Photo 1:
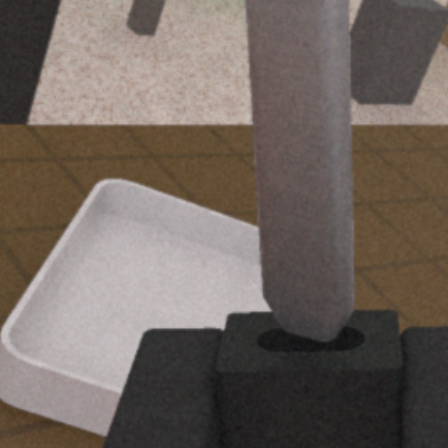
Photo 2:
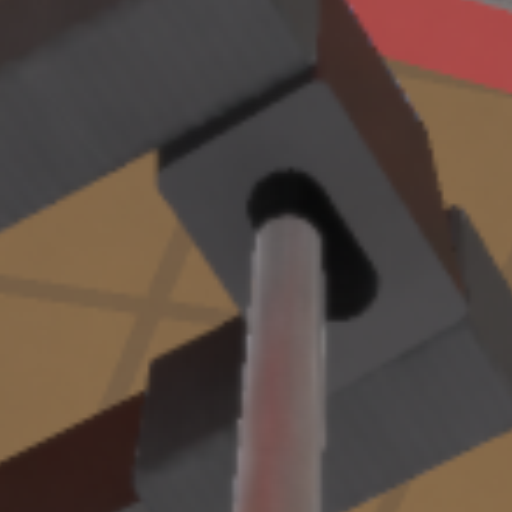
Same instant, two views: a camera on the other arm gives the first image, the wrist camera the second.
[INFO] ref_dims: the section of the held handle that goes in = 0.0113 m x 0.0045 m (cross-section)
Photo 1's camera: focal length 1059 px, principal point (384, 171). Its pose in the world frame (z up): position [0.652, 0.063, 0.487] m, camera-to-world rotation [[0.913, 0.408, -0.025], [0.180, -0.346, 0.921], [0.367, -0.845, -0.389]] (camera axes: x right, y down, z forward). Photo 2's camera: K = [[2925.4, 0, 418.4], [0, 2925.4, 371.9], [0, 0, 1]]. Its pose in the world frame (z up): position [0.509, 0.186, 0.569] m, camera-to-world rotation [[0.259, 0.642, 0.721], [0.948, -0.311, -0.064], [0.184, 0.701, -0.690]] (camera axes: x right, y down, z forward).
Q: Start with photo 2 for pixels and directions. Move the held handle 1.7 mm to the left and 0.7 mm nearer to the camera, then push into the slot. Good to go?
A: Not yet. That move goes the wrong way. Tilt the held handle's back end 3° to the right, pivoting on its leading end. Turn it 29° anticlockwise, as seen from its back end. Shift the held handle 1.7 mm to the right and 0.7 mm nearer to the camera. Then slide it straight in.
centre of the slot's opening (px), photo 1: (311, 339)
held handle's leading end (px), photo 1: (309, 330)
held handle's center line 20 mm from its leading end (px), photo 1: (303, 171)
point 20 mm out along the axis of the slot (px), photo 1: (305, 179)
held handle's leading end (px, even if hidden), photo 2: (291, 269)
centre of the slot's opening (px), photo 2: (313, 246)
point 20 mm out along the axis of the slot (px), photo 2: (325, 361)
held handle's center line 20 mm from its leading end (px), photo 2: (284, 396)
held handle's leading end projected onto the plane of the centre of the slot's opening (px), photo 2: (290, 258)
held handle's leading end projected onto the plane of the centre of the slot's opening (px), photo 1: (309, 347)
